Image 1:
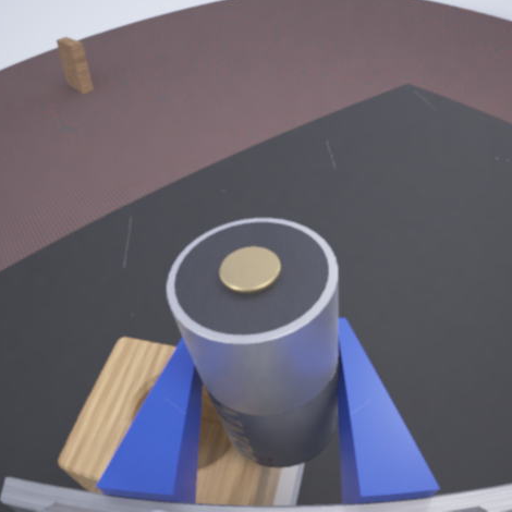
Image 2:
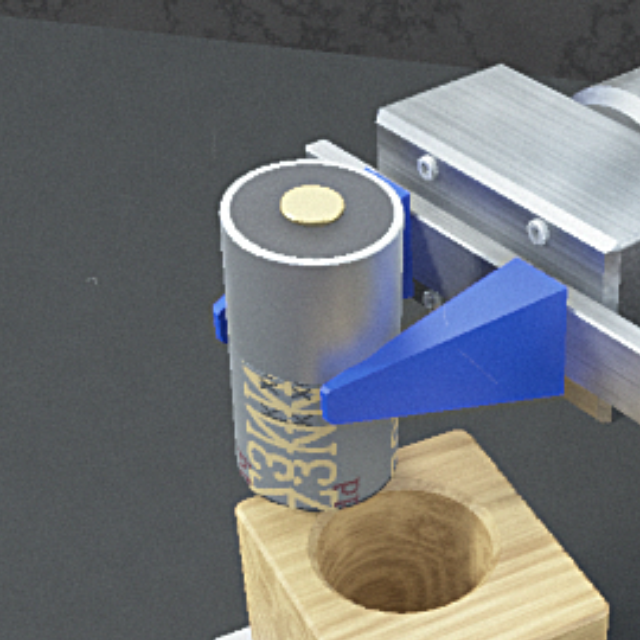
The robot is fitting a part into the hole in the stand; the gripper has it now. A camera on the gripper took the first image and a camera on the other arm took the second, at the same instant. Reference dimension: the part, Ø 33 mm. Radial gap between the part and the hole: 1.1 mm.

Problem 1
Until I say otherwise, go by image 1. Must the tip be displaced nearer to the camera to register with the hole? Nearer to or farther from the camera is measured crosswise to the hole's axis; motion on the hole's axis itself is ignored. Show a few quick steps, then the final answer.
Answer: Image 1: tip at (281, 416), hole at (183, 417)
Image 2: tip at (317, 457), hole at (404, 543)
Let g be the gap along the axis, d the offset away from image 1's camera, and s the offset to the right in image 1
s ≈ 28.0 mm
In image 1 it looks -12.3 mm out along the axis: 0.51 g + 0.84 d - 0.17 s = -12.3
In image 2 it looks 18.2 mm out along the axis: 0.71 g - 0.58 d + 0.39 s = 18.2
Solving: g = 2.0 mm, d = -10.2 mm
So: no
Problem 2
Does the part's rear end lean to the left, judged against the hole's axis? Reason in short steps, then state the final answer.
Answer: Tip at (281, 416)
50 mm back along its center line: (258, 308)
If it were straight, that would be at (268, 305)
The difference has a component of 11.0 px to the left
At about 4.78 px/mm, that's 11.0 / 4.78 = 2.3 mm
Its rear end leans asin(2.3 / 50) = 3° that way, so its tip points to the right
So: yes
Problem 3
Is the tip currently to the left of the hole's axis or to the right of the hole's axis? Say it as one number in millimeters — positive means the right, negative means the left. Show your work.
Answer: Tip at (281, 416), hole at (183, 417)
Gap along the axis ≈ 2.0 mm
Pushed straight in, it lands at (281, 419)
Its miss has a component of 92.7 px to the right
Scale that way ≈ 3.31 px/mm
Offset = 92.7 / 3.31 = 28.0 mm
So: +28.0
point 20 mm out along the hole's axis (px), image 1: (167, 383)
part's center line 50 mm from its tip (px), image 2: (313, 259)
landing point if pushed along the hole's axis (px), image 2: (318, 464)
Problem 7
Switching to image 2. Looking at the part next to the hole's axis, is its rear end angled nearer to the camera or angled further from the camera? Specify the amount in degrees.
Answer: nearer, 1 degree
